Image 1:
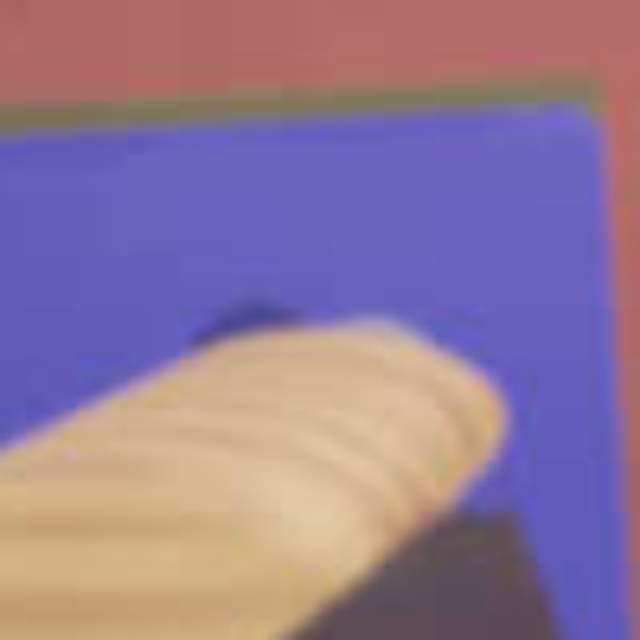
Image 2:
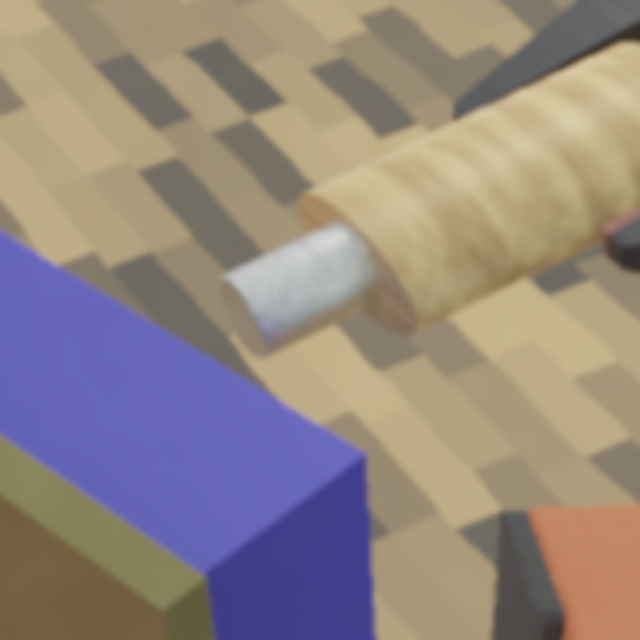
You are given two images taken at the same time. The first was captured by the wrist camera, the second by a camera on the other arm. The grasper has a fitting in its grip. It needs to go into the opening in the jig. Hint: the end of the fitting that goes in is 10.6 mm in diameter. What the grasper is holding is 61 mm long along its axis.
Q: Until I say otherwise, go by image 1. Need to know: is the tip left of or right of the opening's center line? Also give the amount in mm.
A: 10.0 mm right
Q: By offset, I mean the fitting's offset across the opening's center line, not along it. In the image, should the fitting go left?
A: Yes
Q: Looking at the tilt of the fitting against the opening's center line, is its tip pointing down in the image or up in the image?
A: Down
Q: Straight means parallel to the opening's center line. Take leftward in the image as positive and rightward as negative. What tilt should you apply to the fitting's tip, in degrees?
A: 15°
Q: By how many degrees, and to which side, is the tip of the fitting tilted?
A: 15° to the right
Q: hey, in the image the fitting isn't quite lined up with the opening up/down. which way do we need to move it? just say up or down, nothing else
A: down
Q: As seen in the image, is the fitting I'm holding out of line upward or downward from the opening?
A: upward
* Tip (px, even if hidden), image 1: x=376, y=381
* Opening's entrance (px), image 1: x=259, y=361
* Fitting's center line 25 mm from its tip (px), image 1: x=280, y=454
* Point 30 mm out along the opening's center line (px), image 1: x=238, y=452
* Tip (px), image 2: x=241, y=318
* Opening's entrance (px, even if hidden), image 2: x=175, y=459
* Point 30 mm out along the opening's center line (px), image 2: x=366, y=325
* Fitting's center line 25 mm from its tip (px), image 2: x=425, y=229
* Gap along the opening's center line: 20.0 mm
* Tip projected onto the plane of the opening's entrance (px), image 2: x=112, y=406
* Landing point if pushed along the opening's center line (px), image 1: x=374, y=329
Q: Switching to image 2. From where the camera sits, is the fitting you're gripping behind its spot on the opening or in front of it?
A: Behind
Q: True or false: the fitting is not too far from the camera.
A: False
